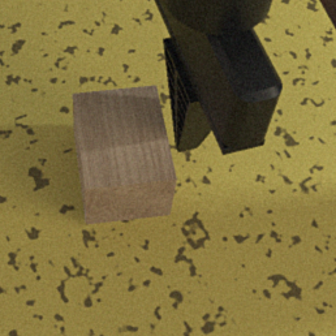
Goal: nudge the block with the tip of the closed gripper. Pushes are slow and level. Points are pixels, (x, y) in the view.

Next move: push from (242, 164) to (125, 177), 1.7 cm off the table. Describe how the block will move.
It slides, and turns clockwise by about 20° (seen from above).
